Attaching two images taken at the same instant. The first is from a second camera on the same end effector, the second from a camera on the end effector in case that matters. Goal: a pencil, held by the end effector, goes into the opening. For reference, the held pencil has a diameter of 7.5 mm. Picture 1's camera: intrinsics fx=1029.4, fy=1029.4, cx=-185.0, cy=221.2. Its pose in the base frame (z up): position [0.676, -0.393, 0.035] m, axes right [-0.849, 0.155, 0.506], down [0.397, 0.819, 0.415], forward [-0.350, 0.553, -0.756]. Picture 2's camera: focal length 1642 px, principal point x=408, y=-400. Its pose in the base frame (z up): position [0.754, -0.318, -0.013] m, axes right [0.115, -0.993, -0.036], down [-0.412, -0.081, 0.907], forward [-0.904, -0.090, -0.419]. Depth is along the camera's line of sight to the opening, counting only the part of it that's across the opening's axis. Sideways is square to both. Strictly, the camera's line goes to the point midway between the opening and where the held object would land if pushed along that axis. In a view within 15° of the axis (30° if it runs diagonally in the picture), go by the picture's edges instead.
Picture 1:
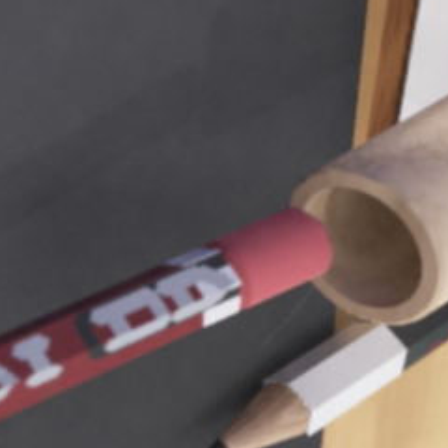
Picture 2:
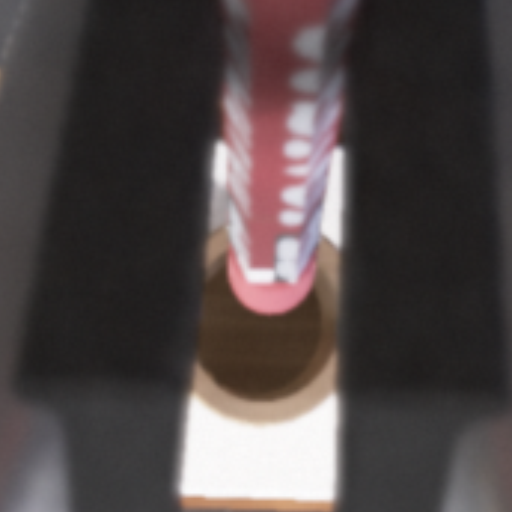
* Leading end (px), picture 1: x=311, y=237
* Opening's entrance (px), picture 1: x=357, y=248
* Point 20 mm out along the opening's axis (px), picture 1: x=218, y=335
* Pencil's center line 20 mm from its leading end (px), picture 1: x=148, y=309
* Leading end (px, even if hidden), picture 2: x=272, y=270
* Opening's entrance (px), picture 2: x=264, y=318
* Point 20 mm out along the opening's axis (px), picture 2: x=271, y=313
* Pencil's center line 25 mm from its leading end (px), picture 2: x=276, y=201
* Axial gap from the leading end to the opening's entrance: 2 mm
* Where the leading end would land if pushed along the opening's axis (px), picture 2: x=271, y=271
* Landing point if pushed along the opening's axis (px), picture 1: x=324, y=229

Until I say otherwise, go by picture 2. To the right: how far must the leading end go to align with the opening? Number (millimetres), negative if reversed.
0

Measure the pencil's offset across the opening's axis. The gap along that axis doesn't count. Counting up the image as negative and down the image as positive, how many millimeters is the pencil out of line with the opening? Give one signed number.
-4 mm

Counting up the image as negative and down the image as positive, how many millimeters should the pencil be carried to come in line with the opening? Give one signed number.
+4 mm

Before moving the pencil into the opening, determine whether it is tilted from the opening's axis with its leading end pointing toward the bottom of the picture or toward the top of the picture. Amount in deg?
Down, 9.0 degrees

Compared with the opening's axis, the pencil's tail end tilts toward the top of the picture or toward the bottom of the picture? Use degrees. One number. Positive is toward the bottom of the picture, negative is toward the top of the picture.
-9.0

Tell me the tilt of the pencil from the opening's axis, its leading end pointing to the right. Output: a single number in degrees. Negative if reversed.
1.2

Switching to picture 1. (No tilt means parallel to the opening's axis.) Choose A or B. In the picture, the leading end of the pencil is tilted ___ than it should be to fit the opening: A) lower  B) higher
A

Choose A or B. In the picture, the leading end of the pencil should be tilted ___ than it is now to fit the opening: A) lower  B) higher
B
